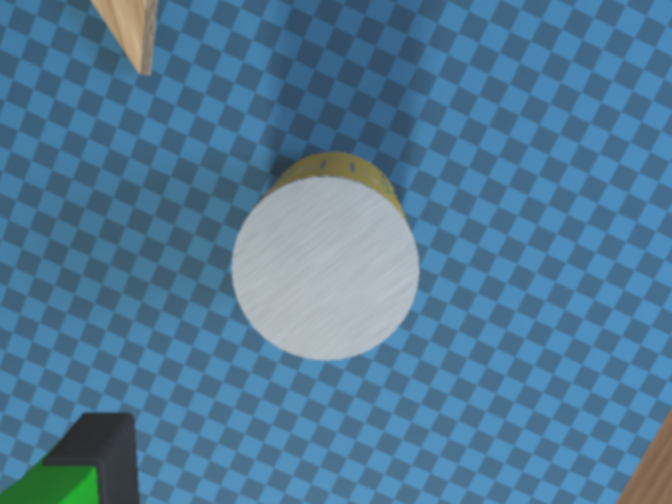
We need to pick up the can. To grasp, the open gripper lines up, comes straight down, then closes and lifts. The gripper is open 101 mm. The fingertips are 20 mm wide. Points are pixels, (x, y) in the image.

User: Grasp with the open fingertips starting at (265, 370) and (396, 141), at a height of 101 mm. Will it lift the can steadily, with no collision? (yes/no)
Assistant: yes
